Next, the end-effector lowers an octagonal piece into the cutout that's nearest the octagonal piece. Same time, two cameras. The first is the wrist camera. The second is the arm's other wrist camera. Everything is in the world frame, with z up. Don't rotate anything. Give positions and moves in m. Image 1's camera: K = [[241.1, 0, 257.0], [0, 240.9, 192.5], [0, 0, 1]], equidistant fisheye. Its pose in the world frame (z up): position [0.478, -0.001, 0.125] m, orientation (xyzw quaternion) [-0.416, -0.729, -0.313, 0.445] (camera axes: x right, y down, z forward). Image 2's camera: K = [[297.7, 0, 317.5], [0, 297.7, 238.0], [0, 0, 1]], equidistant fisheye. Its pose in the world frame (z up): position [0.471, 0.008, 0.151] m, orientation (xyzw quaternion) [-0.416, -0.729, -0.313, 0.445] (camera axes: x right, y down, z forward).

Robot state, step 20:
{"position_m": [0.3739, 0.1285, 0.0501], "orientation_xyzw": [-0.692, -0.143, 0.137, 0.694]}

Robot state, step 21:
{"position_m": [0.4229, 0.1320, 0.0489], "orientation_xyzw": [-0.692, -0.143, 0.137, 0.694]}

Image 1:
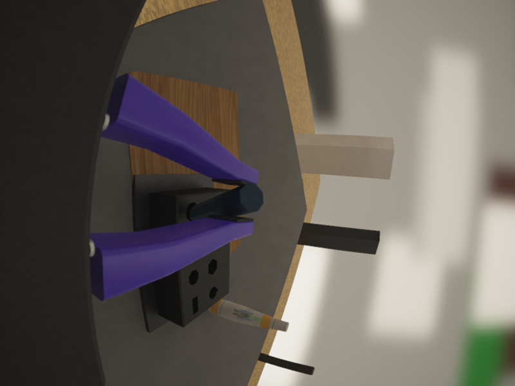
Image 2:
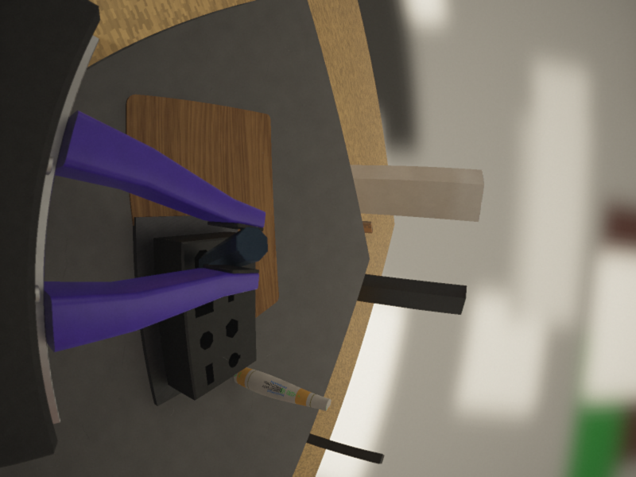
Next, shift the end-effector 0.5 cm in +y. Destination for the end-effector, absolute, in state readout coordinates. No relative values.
[0.4229, 0.1370, 0.0489]

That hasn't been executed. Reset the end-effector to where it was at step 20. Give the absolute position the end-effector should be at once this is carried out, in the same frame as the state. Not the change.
[0.3739, 0.1285, 0.0501]

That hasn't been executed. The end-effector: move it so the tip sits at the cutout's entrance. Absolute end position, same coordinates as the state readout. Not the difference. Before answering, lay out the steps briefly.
Now at [0.4229, 0.1320, 0.0489]
Move by [-0.0014, -0.0007, -0.0071]
x: 0.4229 - 0.0014 = 0.4215
y: 0.1320 - 0.0007 = 0.1313
z: 0.0489 - 0.0071 = 0.0418
So: [0.4215, 0.1313, 0.0418]
